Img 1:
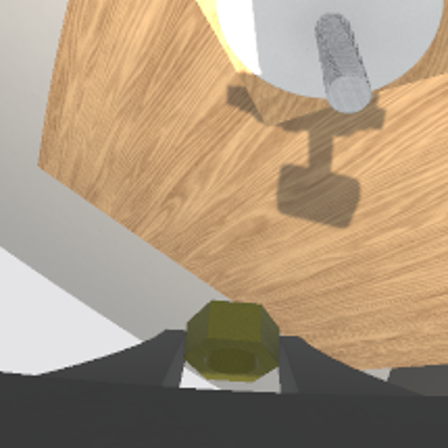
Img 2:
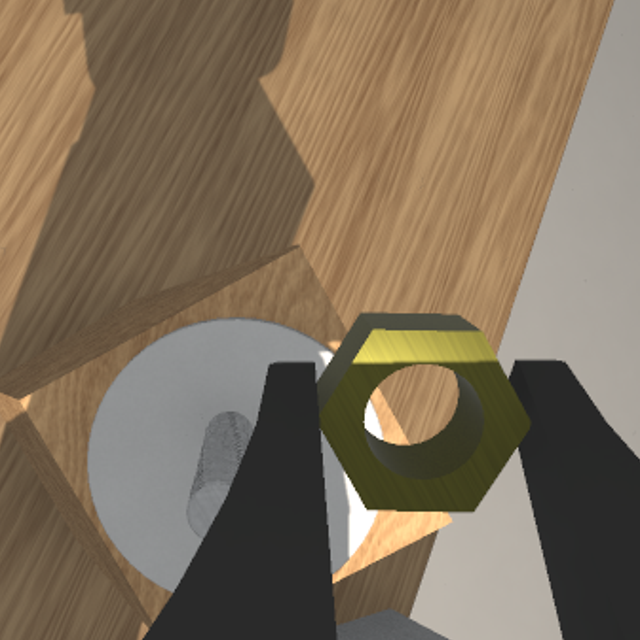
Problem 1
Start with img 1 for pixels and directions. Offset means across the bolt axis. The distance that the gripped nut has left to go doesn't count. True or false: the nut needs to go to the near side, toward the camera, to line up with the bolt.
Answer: True
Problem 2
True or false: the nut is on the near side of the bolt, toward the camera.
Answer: False
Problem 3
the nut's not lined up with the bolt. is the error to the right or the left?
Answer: to the left
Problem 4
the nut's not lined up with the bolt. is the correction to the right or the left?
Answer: to the right
